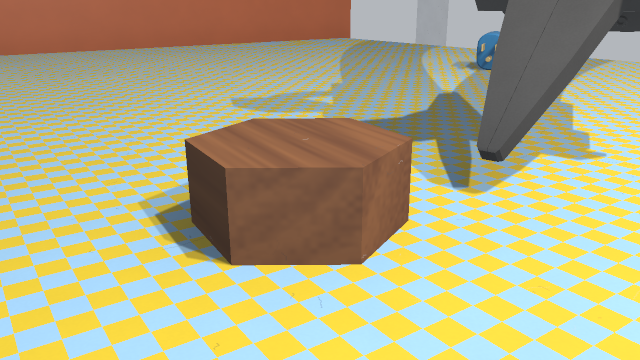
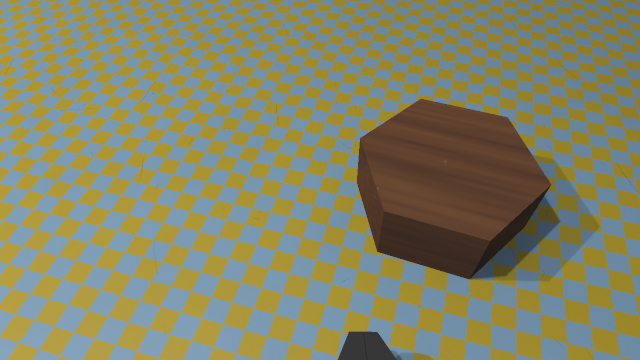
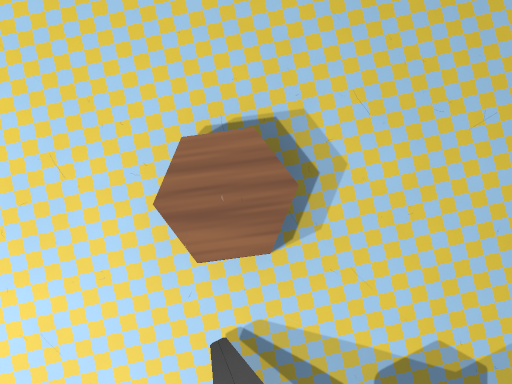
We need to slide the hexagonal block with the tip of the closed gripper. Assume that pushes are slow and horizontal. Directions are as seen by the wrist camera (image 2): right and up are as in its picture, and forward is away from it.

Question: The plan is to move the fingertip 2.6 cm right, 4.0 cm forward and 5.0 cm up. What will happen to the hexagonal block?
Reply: It slides, and turns clockwise by about 15° (seen from above).

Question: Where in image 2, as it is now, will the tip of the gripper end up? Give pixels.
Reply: (417, 176)

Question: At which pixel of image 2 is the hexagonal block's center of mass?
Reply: (443, 183)

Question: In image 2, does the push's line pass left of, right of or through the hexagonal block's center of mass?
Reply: Left of it

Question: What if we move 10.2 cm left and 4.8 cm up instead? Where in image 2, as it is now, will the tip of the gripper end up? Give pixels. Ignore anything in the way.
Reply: (28, 182)

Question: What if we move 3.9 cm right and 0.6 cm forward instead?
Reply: (483, 333)

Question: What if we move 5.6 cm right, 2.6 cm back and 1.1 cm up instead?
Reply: (597, 332)

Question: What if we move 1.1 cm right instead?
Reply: (397, 339)

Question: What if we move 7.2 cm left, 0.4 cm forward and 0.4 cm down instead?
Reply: (134, 348)
